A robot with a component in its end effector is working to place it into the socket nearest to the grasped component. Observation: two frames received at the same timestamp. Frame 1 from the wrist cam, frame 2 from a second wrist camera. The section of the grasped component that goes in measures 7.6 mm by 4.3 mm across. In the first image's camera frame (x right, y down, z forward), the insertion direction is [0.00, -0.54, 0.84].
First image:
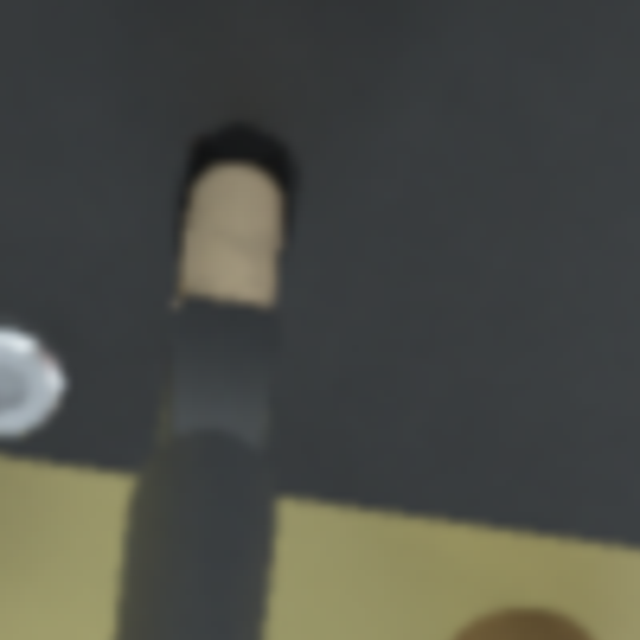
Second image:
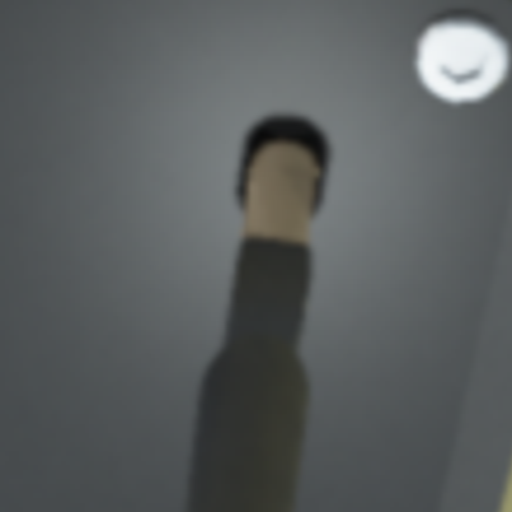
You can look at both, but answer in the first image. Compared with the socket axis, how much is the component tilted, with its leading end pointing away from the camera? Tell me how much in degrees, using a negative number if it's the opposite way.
0

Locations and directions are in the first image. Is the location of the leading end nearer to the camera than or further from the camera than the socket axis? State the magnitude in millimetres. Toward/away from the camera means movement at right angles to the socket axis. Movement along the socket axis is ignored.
0.0 mm
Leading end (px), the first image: (231, 230)
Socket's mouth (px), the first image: (234, 206)
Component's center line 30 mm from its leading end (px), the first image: (194, 588)
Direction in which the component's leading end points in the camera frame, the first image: [-0.01, -0.55, 0.84]
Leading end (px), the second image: (281, 189)
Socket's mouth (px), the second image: (283, 172)
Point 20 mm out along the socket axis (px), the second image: (264, 331)
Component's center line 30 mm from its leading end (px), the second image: (247, 446)
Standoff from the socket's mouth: 2.4 mm
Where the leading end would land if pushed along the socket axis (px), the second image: (283, 172)
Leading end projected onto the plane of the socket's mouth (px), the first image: (234, 207)
